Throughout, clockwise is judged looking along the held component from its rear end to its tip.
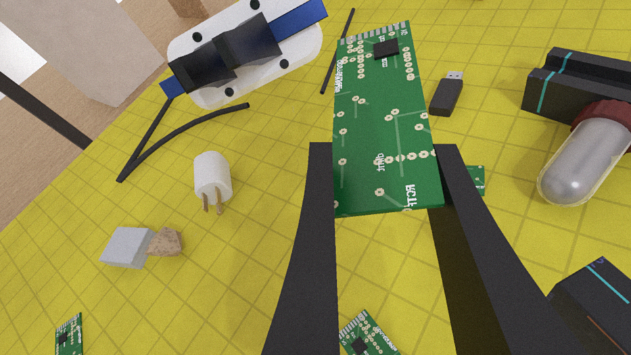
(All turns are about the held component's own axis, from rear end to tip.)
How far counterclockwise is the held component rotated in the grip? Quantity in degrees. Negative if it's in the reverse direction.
+19.7
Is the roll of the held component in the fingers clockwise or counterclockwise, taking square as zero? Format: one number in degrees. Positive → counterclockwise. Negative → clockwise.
+19.7
